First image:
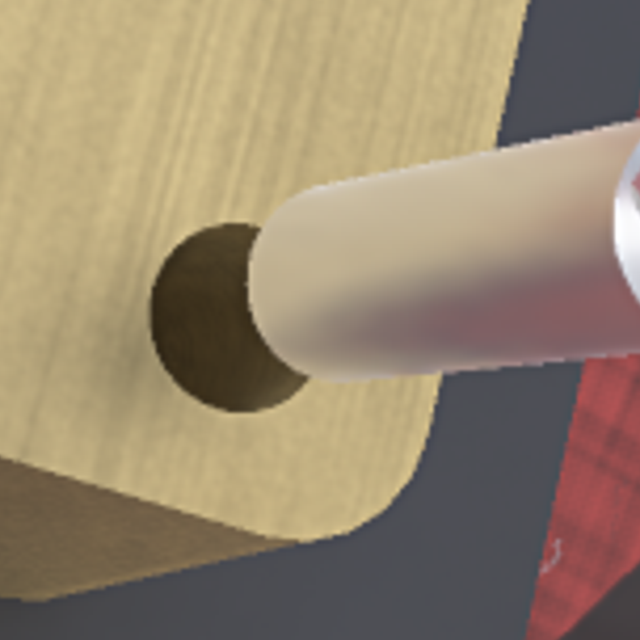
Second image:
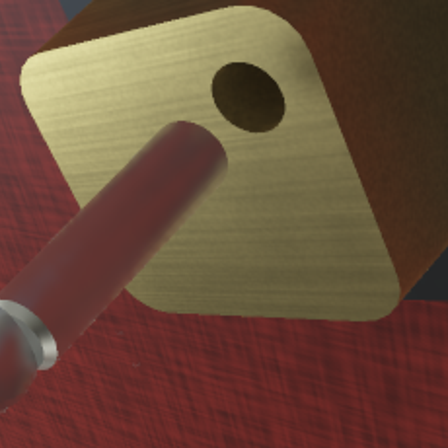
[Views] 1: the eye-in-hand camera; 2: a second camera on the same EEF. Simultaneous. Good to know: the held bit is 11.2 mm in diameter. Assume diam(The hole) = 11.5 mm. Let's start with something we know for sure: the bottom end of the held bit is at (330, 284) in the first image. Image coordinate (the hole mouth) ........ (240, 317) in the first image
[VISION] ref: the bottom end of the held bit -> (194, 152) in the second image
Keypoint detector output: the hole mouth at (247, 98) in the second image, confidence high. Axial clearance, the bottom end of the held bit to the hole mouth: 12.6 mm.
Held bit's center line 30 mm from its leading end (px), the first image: (599, 243)
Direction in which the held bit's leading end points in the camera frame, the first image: [-0.59, 0.12, 0.80]
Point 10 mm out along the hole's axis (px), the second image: (205, 140)
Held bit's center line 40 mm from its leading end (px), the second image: (23, 331)
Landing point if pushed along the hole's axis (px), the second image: (247, 98)
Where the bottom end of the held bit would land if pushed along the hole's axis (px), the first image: (238, 317)
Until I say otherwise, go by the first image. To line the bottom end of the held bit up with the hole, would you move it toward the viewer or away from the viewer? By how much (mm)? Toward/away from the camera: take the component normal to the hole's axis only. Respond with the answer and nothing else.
Away, 0.1 mm
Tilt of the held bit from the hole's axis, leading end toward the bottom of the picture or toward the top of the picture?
Up
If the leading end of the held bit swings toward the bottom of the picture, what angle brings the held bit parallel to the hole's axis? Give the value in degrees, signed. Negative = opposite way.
5
